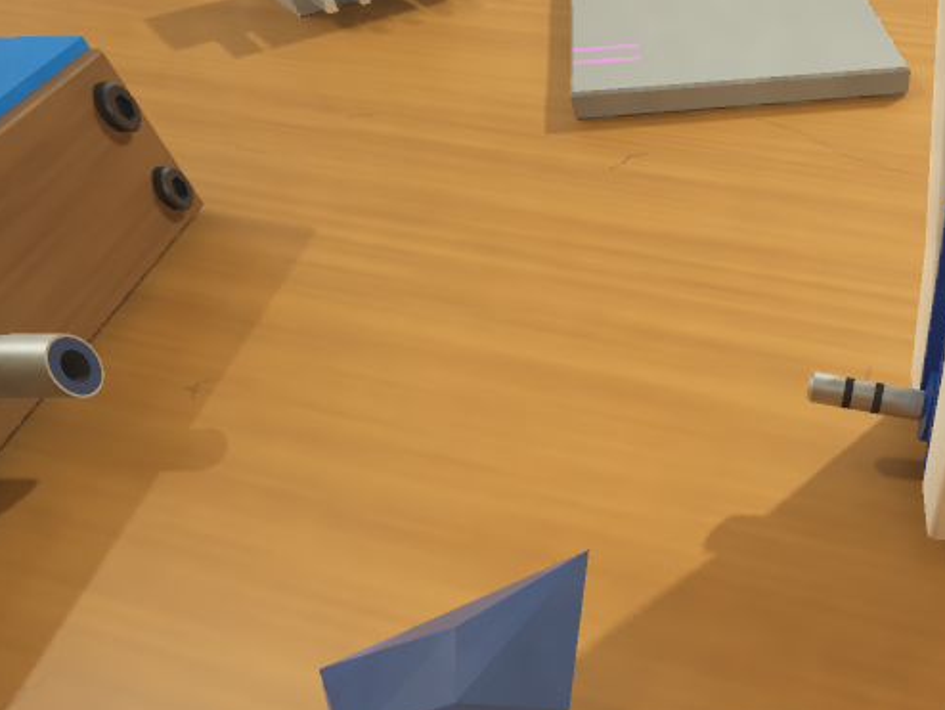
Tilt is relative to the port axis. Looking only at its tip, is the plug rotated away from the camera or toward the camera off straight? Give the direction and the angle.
Away from the camera, 4°
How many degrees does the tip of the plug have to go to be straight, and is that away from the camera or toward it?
4°, toward the camera
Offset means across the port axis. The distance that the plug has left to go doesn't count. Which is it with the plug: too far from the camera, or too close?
Too close to the camera, 2.8 mm.
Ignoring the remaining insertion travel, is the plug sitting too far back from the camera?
No.
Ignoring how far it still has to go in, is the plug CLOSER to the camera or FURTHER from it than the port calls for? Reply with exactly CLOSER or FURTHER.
CLOSER
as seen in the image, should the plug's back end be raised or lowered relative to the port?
it should be raised.
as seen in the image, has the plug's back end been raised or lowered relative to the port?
it's been lowered.
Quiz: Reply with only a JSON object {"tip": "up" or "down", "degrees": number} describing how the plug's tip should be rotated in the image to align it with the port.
{"tip": "down", "degrees": 10}
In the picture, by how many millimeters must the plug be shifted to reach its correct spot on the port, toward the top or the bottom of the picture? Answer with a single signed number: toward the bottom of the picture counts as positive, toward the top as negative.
-2.8 mm
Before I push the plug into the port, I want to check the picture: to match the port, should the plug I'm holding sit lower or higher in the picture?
higher
